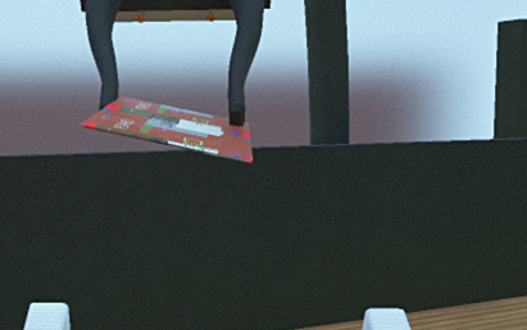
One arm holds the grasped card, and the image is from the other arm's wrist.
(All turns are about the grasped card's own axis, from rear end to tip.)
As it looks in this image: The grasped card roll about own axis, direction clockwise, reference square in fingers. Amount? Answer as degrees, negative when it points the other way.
12.2
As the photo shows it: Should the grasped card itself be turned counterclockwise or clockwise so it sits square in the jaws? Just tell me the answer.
counterclockwise
